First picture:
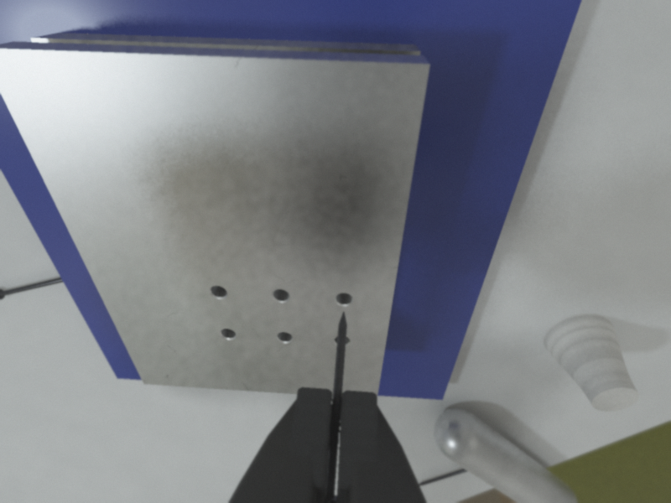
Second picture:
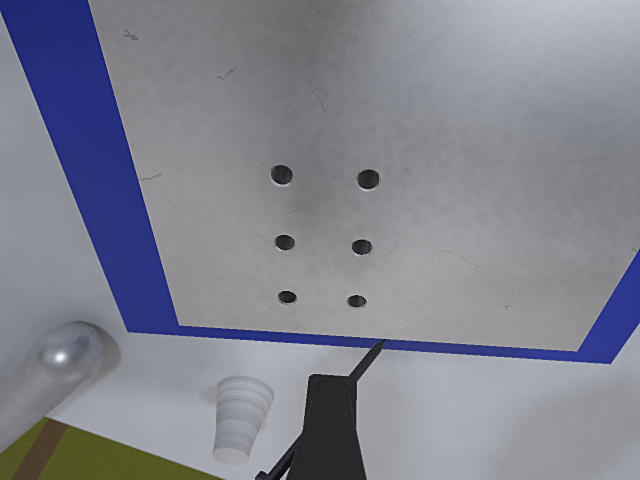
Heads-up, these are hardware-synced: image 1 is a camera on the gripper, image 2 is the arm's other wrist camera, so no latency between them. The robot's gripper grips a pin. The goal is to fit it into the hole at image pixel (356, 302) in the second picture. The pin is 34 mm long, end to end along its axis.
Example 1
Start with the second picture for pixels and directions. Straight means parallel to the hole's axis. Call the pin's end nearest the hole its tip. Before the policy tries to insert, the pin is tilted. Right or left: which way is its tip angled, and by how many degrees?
Right, 33 degrees
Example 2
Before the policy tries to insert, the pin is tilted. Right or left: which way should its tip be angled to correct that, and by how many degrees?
Left, 33 degrees
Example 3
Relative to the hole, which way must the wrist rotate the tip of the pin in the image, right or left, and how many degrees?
Left, 33 degrees
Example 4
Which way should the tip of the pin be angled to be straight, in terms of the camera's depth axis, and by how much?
Toward the camera, 5°
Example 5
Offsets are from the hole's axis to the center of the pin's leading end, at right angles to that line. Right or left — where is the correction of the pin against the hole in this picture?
Left
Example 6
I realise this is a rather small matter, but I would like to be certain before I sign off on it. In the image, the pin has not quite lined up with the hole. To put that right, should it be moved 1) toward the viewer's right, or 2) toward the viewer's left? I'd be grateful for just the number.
2
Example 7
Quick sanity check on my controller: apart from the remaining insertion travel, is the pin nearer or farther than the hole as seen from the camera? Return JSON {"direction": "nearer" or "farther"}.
{"direction": "farther"}
